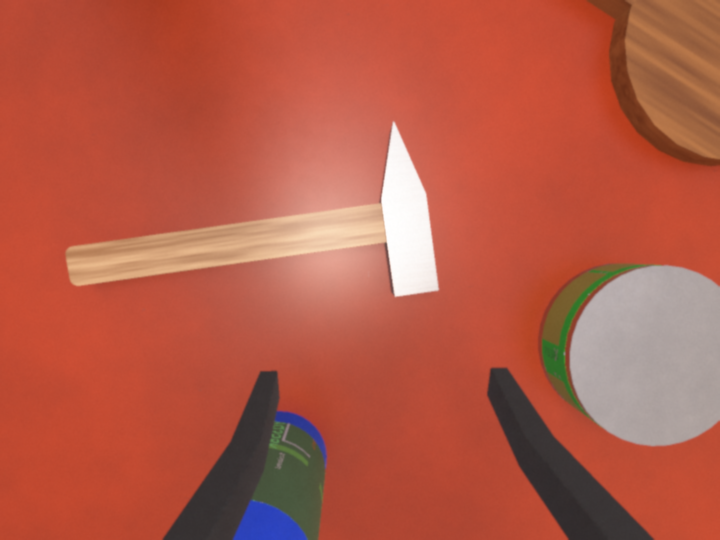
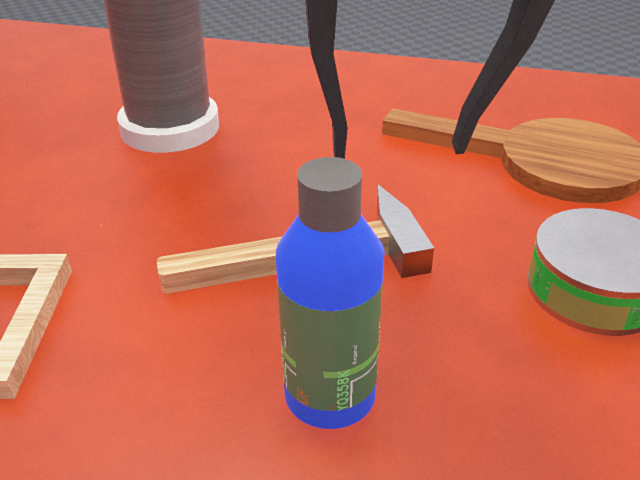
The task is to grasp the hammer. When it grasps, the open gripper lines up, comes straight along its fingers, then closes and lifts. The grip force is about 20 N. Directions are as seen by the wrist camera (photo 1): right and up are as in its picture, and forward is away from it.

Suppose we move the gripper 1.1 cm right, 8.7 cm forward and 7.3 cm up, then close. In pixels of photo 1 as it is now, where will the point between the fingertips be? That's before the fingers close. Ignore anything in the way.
[397, 189]

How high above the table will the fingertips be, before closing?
1.7 cm

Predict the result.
It's held firmly, and lifts cleanly.

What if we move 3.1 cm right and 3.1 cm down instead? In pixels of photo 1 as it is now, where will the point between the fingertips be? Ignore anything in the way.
[489, 487]

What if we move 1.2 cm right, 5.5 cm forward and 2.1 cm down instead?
[404, 399]

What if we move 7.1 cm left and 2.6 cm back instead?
[91, 411]
